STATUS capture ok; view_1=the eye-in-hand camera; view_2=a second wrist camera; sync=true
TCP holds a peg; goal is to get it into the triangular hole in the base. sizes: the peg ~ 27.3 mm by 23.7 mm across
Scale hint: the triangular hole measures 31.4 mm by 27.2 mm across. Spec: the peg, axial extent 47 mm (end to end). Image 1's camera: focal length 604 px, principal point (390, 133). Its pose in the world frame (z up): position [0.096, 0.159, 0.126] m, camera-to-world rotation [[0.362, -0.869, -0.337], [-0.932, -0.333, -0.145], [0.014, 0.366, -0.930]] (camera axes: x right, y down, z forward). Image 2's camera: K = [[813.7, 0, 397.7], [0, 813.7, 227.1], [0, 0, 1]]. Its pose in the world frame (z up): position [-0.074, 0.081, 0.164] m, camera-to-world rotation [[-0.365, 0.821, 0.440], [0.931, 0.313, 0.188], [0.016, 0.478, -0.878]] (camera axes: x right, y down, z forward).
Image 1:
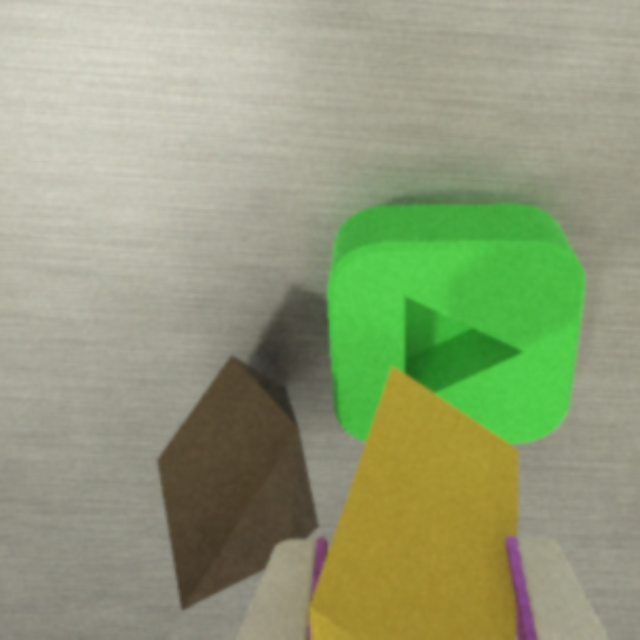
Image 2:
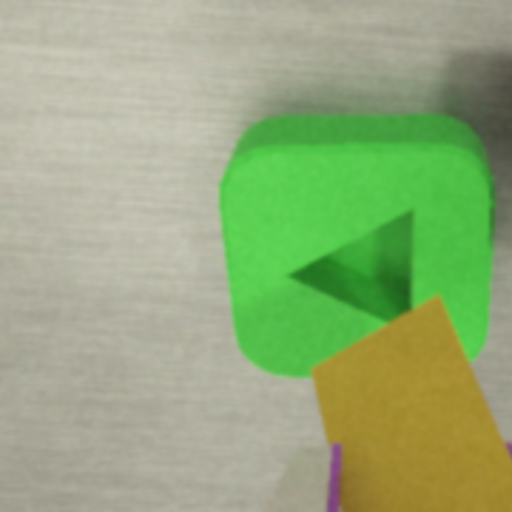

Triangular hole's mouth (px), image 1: (444, 353)
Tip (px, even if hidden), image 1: (433, 432)
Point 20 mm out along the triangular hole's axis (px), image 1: (454, 425)
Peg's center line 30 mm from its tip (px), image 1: (402, 584)
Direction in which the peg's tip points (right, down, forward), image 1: [0.21, -0.24, 0.95]
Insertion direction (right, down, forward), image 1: [-0.01, -0.37, 0.93]
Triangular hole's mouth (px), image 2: (370, 274)
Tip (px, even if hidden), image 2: (393, 352)
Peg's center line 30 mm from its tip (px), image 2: (438, 483)
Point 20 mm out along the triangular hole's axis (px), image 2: (369, 330)
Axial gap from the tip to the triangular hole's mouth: 24 mm
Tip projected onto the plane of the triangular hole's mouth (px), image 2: (392, 284)
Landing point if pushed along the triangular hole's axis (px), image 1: (424, 344)

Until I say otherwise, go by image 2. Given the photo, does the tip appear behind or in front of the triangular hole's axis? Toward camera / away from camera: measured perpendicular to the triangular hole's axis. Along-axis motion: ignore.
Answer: Behind

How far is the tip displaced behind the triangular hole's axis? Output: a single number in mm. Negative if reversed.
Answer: 2

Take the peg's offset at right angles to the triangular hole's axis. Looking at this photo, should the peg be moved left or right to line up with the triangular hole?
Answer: It should be moved left.

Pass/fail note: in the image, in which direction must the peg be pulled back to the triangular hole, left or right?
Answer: Left

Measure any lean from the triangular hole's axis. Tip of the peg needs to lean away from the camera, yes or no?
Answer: Yes

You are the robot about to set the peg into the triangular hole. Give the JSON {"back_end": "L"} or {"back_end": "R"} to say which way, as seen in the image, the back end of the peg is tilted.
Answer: {"back_end": "R"}

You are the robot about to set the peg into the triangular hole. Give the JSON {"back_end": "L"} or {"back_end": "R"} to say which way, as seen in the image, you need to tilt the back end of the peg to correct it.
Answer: {"back_end": "L"}
